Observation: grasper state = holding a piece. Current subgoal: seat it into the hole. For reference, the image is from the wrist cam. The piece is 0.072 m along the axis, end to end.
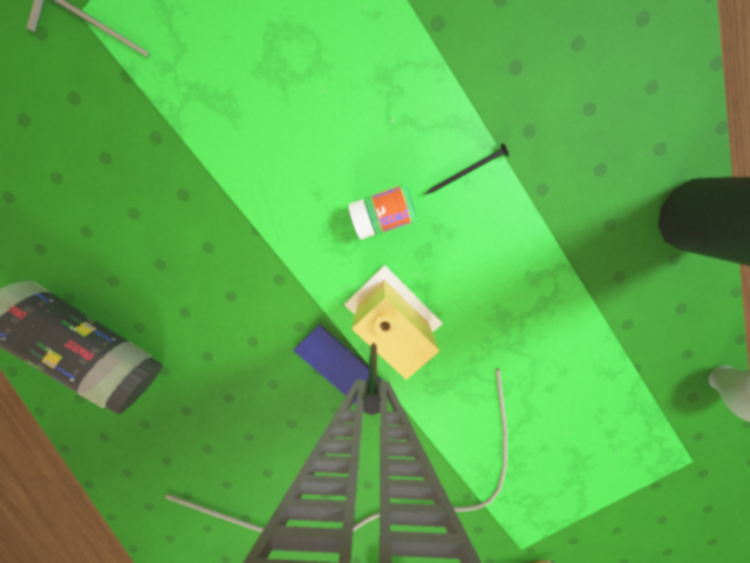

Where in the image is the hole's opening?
[384, 326]
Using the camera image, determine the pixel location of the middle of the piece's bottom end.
[373, 342]
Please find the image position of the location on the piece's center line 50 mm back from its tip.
[372, 380]
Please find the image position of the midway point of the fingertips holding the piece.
[372, 383]
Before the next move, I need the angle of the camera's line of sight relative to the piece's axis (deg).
25.2°
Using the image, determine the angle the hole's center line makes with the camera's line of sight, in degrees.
22.5°
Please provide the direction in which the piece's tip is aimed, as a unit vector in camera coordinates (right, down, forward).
[0.01, -0.26, 0.96]
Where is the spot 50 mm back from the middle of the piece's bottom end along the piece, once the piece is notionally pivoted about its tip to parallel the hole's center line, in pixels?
[372, 380]
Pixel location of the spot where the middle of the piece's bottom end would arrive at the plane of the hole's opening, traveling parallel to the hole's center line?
[374, 335]
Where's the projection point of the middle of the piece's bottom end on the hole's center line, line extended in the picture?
[385, 332]
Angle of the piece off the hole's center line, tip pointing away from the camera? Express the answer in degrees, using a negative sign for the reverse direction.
-0.2
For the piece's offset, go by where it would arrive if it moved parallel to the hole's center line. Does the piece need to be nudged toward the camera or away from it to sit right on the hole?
Toward it
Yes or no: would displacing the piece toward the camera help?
Yes
